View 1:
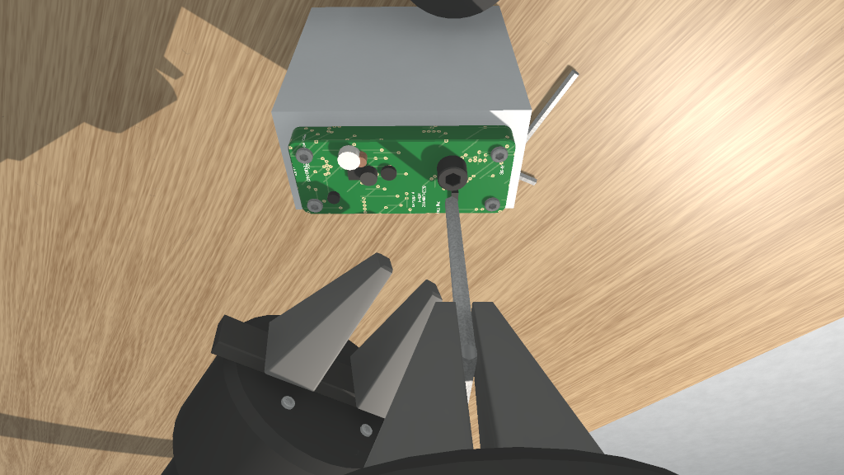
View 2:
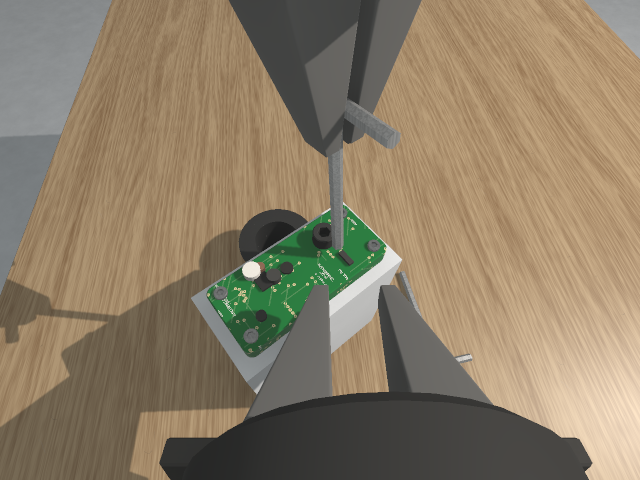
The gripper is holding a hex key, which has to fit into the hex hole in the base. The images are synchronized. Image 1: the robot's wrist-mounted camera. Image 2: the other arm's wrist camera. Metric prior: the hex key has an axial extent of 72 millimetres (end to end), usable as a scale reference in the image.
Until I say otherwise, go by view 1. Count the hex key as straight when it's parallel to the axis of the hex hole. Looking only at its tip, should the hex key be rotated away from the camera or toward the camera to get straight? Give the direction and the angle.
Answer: Toward the camera, 8°
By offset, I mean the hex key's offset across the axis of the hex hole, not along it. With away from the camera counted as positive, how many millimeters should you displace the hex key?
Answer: -9.5 mm
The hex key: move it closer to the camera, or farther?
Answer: Closer
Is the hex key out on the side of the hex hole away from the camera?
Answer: Yes
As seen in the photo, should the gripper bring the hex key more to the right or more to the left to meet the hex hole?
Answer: It should bring it more to the right.
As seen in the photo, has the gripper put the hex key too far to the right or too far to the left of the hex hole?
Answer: It has put it too far to the left.
